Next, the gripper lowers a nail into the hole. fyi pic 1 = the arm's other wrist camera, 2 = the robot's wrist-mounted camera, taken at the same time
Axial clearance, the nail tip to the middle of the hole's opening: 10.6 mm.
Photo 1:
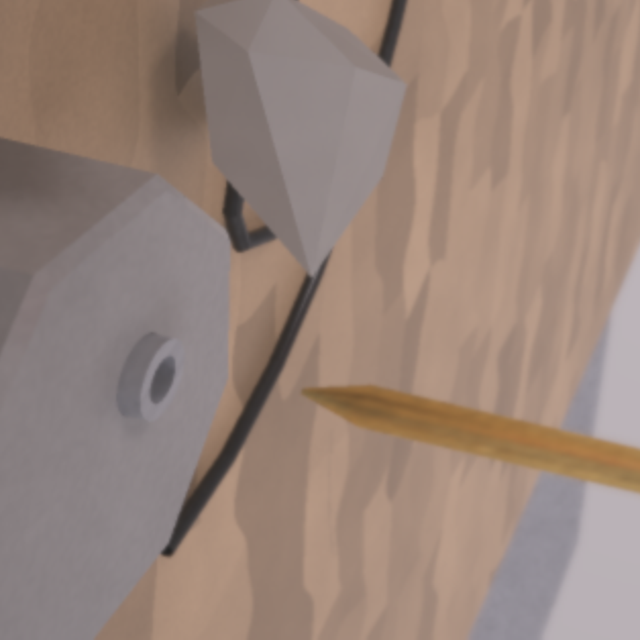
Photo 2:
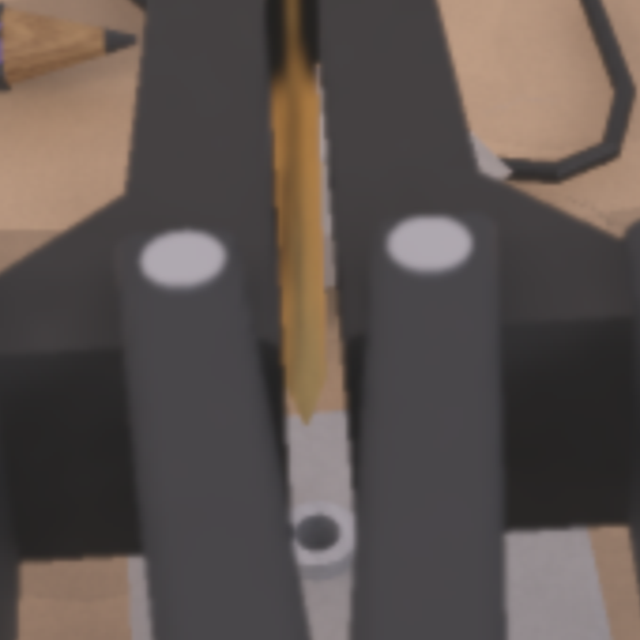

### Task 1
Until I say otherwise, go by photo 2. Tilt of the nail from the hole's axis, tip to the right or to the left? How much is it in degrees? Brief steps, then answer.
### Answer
Tip at (306, 423)
30 mm back along its center line: (296, 131)
If it were straight, that would be at (283, 146)
The difference has a component of 13.8 px to the right
At about 13.64 px/mm, that's 13.8 / 13.64 = 1.0 mm
Its tail end leans asin(1.0 / 30) = 2° that way, so its tip points to the left
Answer: 2 degrees left

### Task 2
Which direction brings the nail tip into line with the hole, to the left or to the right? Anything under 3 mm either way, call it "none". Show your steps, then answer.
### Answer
Tip at (306, 423), hole at (317, 532)
Gap along the axis ≈ 10.6 mm
Pushed straight in, it lands at (313, 509)
Its miss has a component of 2.0 px to the left
Scale that way ≈ 12.1 px/mm
Offset = 2.0 / 12.1 = 0.2 mm
Answer: none

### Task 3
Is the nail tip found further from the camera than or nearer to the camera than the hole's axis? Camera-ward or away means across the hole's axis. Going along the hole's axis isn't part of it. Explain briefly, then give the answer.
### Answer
Photo 2: tip at (306, 423), hole at (317, 532)
Photo 1: tip at (302, 391), hole at (162, 379)
Let g be the gap along the axis, d the offset away from photo 2's camera, and s the offset to the right in photo 2
s ≈ -0.2 mm
In photo 2 it looks 8.7 mm out along the axis: 0.64 g + 0.77 d = 8.7
In photo 1 it looks 10.5 mm out along the axis: 0.92 g + 0.3 d + 0.25 s = 10.5
Solving: g = 10.7 mm, d = 2.4 mm
Answer: Further

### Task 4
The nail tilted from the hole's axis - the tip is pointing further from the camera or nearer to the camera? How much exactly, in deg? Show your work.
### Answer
If it were straight, the nail would be seen about 42° from end-on
It's seen about 45° from end-on
Its tail end leans 45 - 42 = 3° further from the camera, so its tip points nearer to the camera
Answer: 3 degrees nearer
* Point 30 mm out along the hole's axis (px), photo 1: (522, 467)
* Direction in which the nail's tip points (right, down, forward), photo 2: [0.03, 0.80, 0.59]
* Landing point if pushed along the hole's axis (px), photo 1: (179, 361)

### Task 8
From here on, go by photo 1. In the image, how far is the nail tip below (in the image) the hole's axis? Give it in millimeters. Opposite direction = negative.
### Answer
-1.7

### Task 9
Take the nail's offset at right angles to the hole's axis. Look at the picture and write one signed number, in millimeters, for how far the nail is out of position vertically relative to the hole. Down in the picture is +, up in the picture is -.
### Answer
-1.7 mm
